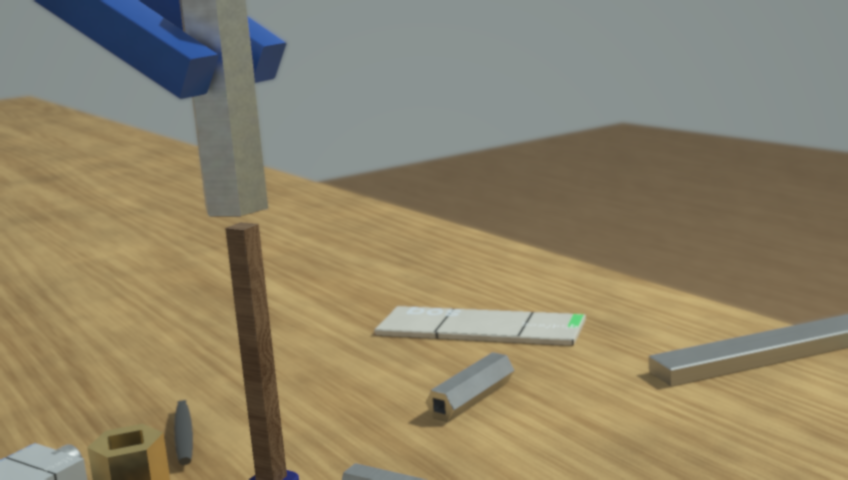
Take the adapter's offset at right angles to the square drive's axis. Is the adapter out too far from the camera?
No
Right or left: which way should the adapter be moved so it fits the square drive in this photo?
right
